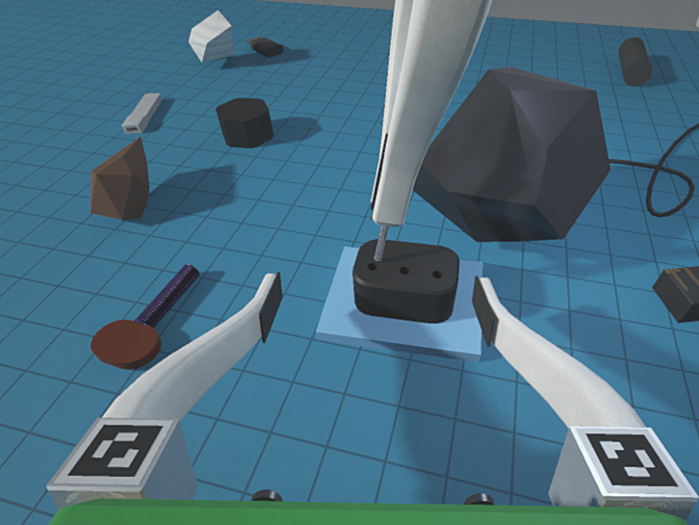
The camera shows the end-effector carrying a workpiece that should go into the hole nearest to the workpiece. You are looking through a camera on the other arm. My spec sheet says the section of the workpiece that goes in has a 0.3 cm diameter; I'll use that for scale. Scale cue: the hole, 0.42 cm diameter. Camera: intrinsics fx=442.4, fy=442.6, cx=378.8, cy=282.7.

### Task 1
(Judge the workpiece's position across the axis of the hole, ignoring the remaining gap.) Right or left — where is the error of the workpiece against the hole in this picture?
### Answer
Right
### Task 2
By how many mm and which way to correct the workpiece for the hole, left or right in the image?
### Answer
2.2 mm left
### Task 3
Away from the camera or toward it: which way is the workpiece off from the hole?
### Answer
away
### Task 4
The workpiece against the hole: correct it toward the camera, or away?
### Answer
toward the camera
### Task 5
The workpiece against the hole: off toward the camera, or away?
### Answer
away
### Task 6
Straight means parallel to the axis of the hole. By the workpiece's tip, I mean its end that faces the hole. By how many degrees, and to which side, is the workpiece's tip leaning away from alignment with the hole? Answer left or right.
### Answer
12 degrees, left
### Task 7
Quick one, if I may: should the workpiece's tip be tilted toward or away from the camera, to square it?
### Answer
Away
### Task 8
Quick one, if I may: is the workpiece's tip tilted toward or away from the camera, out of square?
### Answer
Toward
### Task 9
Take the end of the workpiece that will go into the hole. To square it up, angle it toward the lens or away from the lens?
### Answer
Away from the lens
